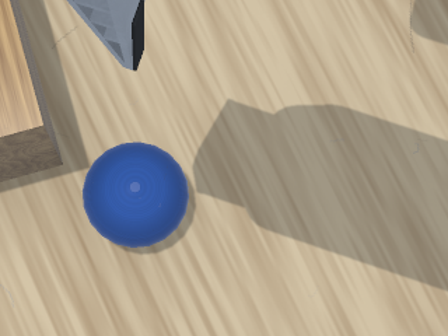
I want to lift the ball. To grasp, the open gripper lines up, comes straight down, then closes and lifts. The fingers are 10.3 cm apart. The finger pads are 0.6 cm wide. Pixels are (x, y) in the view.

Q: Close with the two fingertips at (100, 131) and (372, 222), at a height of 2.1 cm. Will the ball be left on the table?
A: Yes
